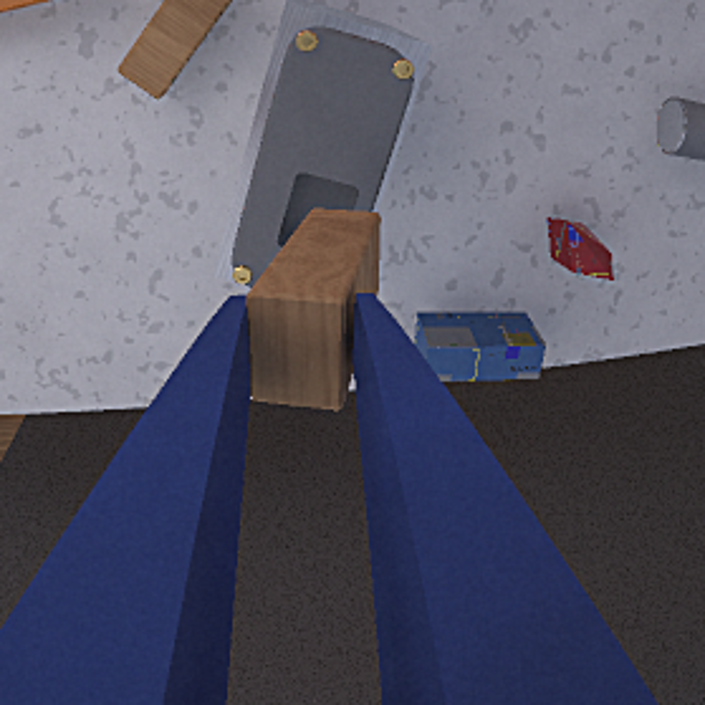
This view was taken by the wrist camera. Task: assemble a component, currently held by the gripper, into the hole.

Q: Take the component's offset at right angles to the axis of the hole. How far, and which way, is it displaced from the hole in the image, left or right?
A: 7.1 mm right
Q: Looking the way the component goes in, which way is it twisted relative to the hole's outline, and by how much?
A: Counterclockwise, 16°
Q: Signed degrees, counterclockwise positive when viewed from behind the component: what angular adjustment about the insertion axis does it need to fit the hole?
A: -16
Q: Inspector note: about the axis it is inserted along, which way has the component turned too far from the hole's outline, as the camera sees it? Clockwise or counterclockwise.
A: counterclockwise
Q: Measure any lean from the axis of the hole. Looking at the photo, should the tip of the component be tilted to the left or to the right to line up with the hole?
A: To the left.
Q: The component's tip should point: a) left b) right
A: a
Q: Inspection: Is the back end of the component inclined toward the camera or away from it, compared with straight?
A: The back end is inclined 5° toward the camera.
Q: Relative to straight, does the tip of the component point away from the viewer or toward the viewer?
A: away
